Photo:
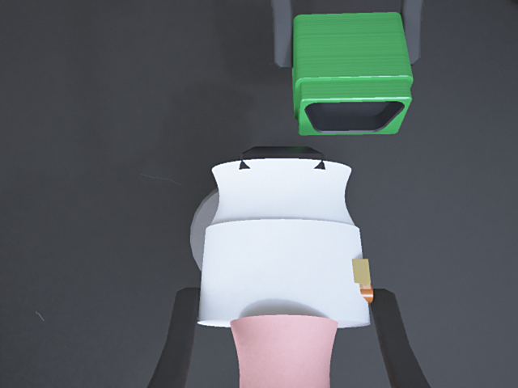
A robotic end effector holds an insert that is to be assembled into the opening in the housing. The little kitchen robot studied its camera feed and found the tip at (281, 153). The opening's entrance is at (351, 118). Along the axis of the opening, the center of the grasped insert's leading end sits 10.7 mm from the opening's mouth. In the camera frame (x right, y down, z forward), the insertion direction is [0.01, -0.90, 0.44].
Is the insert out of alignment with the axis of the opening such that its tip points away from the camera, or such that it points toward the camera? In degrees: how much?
0°
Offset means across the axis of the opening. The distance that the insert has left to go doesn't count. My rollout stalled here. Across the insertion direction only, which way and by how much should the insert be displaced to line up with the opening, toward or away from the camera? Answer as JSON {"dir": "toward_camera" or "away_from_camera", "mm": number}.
{"dir": "toward_camera", "mm": 2}
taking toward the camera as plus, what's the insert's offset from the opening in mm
-2 mm
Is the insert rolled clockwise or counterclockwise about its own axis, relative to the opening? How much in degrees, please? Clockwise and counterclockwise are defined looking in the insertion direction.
Clockwise, 1°
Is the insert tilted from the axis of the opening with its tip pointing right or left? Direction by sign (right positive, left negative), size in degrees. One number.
0
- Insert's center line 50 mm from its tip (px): (283, 299)
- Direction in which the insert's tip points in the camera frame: [0.01, -0.90, 0.44]
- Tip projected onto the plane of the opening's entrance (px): (280, 127)
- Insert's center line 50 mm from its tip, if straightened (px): (283, 299)
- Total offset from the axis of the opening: 0.025 m
